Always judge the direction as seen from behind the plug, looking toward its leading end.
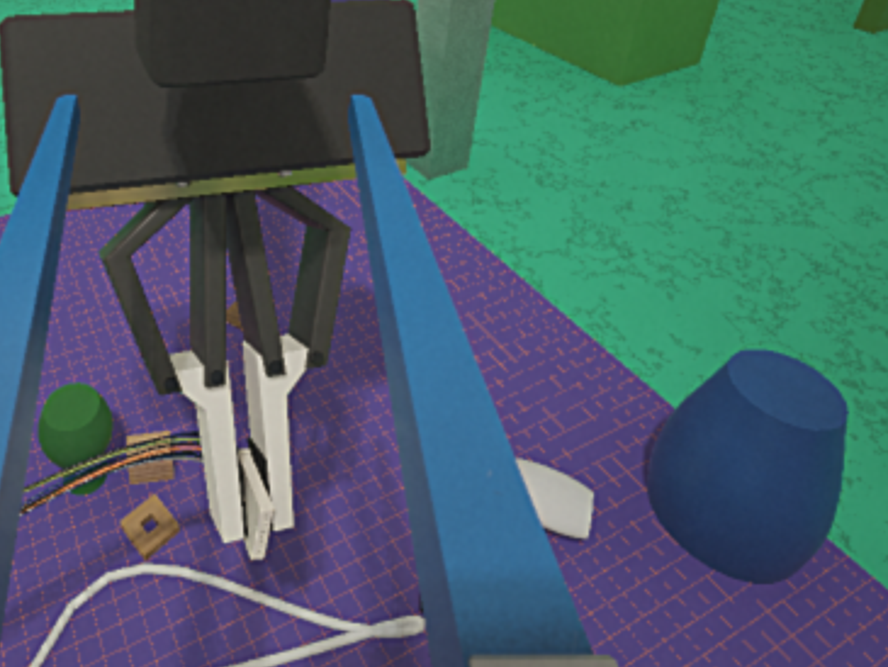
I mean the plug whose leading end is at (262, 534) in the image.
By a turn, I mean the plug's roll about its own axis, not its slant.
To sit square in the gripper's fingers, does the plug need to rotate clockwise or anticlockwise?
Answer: clockwise
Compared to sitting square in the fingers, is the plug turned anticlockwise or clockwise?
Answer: anticlockwise
